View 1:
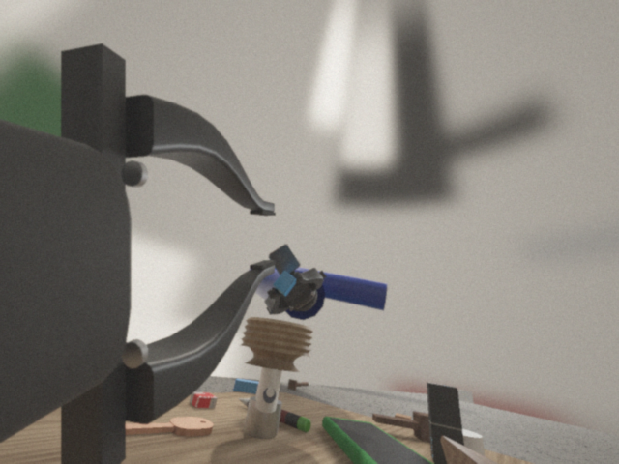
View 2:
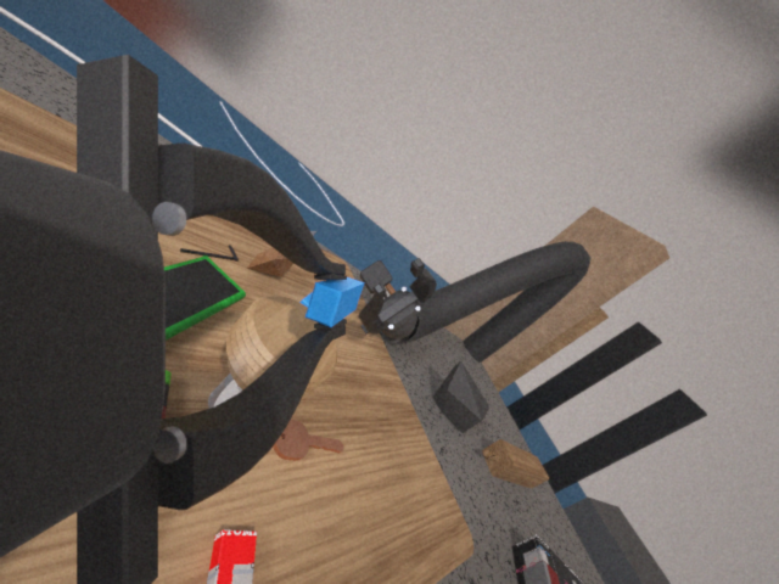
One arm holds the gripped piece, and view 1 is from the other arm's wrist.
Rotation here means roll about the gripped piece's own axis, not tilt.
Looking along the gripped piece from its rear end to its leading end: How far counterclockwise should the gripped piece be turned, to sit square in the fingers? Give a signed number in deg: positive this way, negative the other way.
19

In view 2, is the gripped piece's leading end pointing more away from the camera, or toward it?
away

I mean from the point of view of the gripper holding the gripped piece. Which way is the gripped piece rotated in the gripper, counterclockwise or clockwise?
clockwise

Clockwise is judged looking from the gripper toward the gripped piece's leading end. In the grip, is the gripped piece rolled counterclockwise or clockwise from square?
clockwise
